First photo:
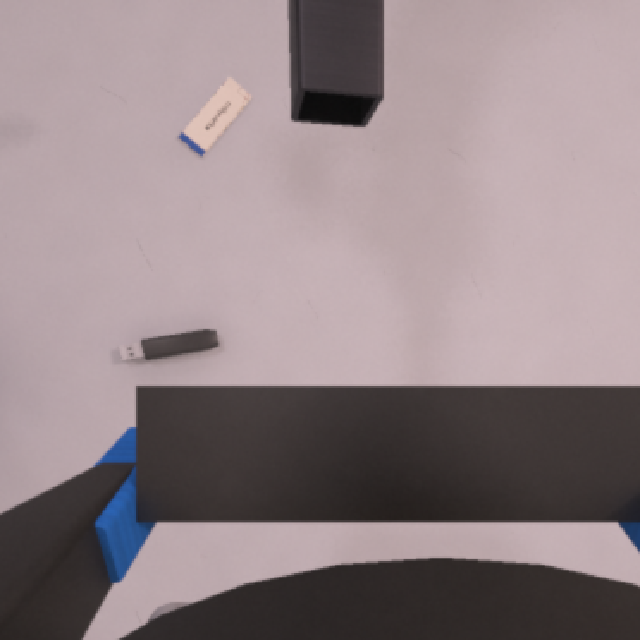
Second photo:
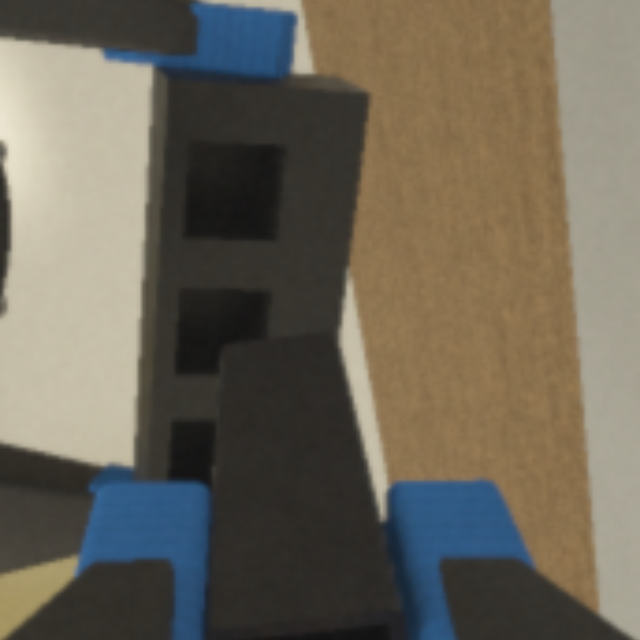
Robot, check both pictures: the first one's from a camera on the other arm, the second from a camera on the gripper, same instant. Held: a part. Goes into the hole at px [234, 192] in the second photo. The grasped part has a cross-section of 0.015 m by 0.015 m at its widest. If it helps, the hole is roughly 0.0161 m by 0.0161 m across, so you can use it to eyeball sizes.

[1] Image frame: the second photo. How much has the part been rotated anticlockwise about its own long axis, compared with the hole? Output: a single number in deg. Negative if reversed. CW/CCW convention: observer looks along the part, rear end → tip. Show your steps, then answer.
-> Across its tip, its midline runs from (227, 399) to (344, 384)
Matched to the hole, that would run from (227, 387) to (344, 396)
So it's rolled about 13° anticlockwise
Answer: +13

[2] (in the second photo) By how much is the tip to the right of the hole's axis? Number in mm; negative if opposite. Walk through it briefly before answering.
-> Tip at (285, 392), hole at (234, 192)
Gap along the axis ≈ 51.7 mm
Pushed straight in, it lands at (220, 275)
Its miss has a component of 15.0 px to the left
Scale that way ≈ 5.88 px/mm
Offset = 15.0 / 5.88 = 2.6 mm
Answer: -2.6

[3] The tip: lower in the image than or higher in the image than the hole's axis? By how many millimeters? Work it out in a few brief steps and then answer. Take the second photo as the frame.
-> Tip at (285, 392), hole at (234, 192)
Gap along the axis ≈ 51.7 mm
Pushed straight in, it lands at (220, 275)
Its miss has a component of 82.0 px toward the bottom of the picture
Scale that way ≈ 5.81 px/mm
Offset = 82.0 / 5.81 = 14.1 mm
Answer: 14.1 mm lower

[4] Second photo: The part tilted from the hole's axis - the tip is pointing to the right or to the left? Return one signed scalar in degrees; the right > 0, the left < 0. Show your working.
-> Tip at (285, 392)
50 mm back along its center line: (304, 611)
If it were straight, that would be at (410, 613)
The difference has a component of 103.8 px to the left
At about 11.26 px/mm, that's 103.8 / 11.26 = 9.2 mm
Its rear end leans asin(9.2 / 50) = 11° that way, so its tip points to the right
Answer: +11

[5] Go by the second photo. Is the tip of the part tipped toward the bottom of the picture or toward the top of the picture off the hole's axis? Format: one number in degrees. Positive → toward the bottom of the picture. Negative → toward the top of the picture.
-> +1

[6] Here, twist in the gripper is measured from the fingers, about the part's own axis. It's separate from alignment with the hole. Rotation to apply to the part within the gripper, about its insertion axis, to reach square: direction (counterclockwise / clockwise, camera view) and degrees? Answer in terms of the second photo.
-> clockwise, 7°

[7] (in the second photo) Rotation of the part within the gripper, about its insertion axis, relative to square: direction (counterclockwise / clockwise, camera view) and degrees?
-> counterclockwise, 7°

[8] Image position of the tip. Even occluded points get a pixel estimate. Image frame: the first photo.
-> (334, 109)

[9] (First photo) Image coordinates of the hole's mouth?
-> (258, 389)

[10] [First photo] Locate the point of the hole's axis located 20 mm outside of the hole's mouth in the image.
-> (258, 282)

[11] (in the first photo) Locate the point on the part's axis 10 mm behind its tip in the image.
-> (334, 48)

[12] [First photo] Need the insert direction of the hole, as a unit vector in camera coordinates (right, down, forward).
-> [0.00, 1.00, -0.01]

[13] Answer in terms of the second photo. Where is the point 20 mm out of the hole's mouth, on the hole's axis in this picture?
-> (257, 222)

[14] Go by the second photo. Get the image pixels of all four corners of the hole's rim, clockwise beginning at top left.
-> (189, 140), (286, 145), (277, 241), (182, 238)

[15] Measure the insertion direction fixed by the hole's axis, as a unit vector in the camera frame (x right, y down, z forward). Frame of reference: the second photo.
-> [-0.19, -0.41, 0.89]

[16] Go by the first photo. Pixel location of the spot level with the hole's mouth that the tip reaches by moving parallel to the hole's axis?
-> (334, 389)

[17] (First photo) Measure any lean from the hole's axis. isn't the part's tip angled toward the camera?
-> no

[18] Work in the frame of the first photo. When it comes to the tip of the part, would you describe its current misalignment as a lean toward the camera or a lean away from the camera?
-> Away
